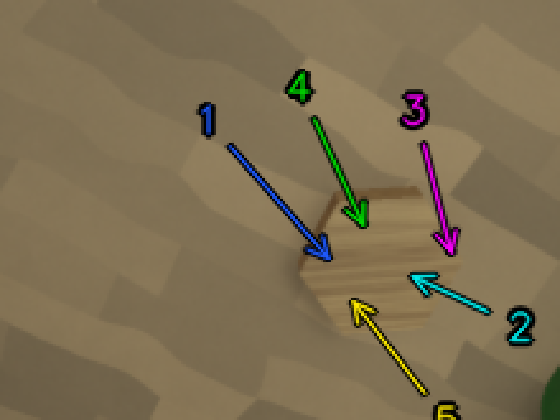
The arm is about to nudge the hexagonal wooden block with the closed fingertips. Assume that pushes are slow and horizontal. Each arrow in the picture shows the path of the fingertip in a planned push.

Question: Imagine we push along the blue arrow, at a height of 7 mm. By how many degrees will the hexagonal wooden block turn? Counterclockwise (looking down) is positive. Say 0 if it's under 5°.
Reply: 18
